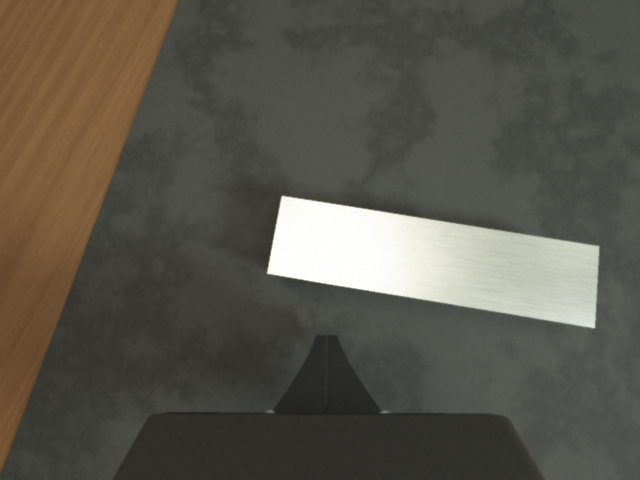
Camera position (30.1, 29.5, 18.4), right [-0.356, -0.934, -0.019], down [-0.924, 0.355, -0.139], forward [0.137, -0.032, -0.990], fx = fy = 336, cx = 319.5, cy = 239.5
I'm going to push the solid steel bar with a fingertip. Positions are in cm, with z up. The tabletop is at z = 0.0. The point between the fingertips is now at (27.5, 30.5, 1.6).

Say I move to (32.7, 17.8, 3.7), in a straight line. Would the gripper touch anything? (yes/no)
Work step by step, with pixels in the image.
Path of the gripper's tip: (326, 343) to (546, 139)
Height above the table: 1.6 cm to 3.7 cm
After 3.0 cm, a finger hits the solid steel bar at (383, 292).
Answer: yes
